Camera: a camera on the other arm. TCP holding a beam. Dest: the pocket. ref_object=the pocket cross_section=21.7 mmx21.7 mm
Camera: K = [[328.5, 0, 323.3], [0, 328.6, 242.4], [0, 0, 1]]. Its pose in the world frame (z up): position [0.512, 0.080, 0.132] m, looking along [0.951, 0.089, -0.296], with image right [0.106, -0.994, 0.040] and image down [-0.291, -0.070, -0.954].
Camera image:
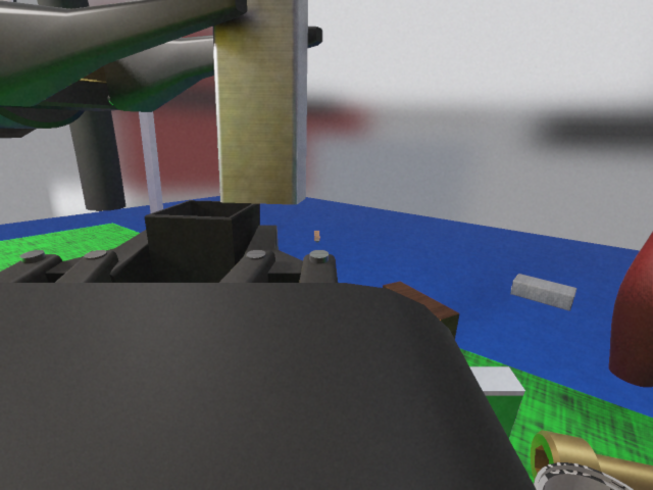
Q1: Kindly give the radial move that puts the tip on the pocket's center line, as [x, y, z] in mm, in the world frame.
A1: [2.6, 19.0, -0.5]

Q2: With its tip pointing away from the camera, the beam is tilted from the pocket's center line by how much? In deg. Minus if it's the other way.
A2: -4

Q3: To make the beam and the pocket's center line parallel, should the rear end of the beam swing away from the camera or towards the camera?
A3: Towards

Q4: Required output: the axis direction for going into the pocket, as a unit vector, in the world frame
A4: [0.00, -0.03, -1.00]

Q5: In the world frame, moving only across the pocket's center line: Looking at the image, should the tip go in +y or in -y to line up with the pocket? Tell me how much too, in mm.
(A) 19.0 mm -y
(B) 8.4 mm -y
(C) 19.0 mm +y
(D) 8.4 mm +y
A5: C

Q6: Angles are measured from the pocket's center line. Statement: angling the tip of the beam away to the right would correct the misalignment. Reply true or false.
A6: true

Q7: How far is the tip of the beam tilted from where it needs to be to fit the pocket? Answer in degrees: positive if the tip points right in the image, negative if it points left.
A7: -2°

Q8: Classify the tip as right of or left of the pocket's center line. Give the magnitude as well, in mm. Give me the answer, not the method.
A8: Right, 16.8 mm

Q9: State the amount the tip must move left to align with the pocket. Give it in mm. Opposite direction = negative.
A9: 16.8

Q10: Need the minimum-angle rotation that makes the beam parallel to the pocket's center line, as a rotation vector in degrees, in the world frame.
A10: [0, -4, 0]

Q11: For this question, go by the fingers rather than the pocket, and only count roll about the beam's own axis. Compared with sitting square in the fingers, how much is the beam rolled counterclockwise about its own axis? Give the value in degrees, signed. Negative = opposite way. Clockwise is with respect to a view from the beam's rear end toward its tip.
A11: 29

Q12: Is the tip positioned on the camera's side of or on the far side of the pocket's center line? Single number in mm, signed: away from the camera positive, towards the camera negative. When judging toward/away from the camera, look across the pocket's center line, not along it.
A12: -9.2

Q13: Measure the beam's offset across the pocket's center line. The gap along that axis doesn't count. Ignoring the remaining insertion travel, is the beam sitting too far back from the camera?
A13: No.

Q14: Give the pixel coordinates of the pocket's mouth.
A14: (207,208)

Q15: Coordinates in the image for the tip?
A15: (266,199)

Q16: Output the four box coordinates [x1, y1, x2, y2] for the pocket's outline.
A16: [151, 200, 253, 217]

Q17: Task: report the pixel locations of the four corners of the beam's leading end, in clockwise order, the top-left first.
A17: (218,202), (242,195), (306,197), (296,204)

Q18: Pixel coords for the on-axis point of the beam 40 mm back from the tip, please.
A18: (264,42)

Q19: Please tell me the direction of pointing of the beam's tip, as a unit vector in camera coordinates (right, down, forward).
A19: [-0.02, 0.97, 0.22]

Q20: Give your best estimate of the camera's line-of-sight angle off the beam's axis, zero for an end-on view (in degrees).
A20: 84°

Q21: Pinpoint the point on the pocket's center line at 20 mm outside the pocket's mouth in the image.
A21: (200,137)

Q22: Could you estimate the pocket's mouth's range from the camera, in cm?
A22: 10.4 cm

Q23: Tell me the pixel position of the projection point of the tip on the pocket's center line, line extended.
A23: (206,196)

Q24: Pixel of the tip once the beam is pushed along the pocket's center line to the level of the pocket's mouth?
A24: (267,211)
